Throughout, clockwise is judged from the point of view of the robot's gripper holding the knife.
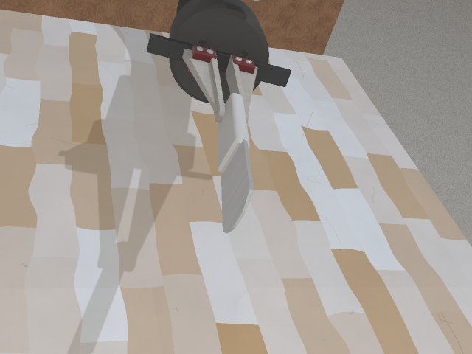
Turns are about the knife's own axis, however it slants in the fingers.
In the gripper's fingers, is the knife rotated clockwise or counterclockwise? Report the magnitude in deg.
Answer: Counterclockwise, 13°
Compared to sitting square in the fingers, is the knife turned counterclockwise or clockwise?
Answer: Counterclockwise
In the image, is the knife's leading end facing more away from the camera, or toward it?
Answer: Toward
